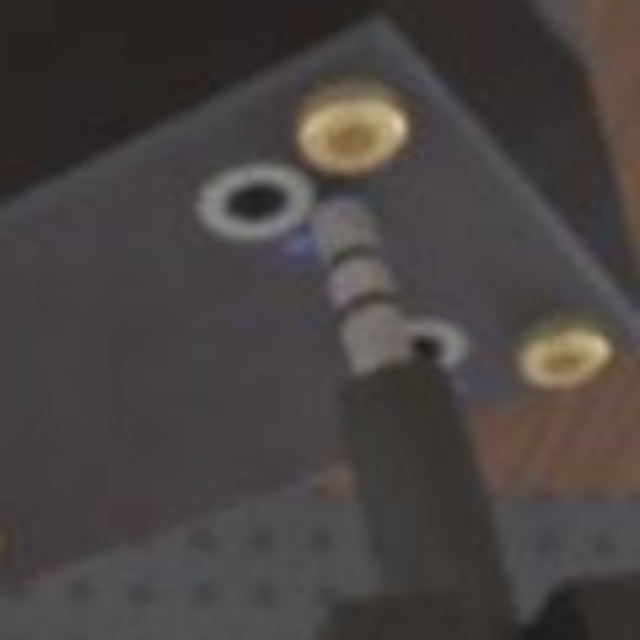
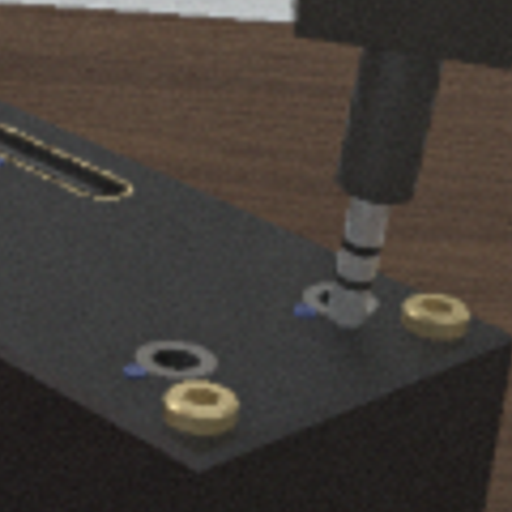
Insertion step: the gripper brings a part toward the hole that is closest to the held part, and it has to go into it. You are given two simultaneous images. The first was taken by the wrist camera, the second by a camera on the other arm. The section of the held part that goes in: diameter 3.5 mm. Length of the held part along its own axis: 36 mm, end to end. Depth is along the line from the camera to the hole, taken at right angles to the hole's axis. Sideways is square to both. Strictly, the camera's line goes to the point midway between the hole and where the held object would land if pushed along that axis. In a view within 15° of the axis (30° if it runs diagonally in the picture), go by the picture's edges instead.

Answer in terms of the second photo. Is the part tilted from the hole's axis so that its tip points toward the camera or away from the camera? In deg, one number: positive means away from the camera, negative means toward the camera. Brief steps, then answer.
Tip at (344, 320)
20 mm back along its center line: (388, 123)
If it were straight, that would be at (370, 111)
The difference has a component of 8.1 px toward the camera
At about 3.84 px/mm, that's 8.1 / 3.84 = 2.1 mm
Its rear end leans asin(2.1 / 20) = 6° that way, so its tip points away from the camera
Answer: 6

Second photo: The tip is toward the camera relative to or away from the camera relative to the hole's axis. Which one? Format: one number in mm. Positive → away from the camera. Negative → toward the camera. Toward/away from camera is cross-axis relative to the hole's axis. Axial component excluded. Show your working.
The second photo: tip at (344, 320), hole at (339, 300)
The first photo: tip at (336, 210), hole at (256, 202)
Let g be the gap along the axis, d the offset away from the second photo's camera, and s the offset to the right in the second photo
s ≈ 0.7 mm
In the second photo it looks -1.8 mm out along the axis: 0.91 g + 0.41 d = -1.8
In the first photo it looks 4.9 mm across the axis (right is positive): -0.91 d + 0.41 s = 4.9
Solving: g = 0.3 mm, d = -5.1 mm
Answer: -5.1
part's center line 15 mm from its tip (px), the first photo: (398, 410)
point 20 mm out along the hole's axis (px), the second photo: (365, 95)
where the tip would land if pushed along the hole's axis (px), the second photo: (344, 323)
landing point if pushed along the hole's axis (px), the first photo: (335, 206)
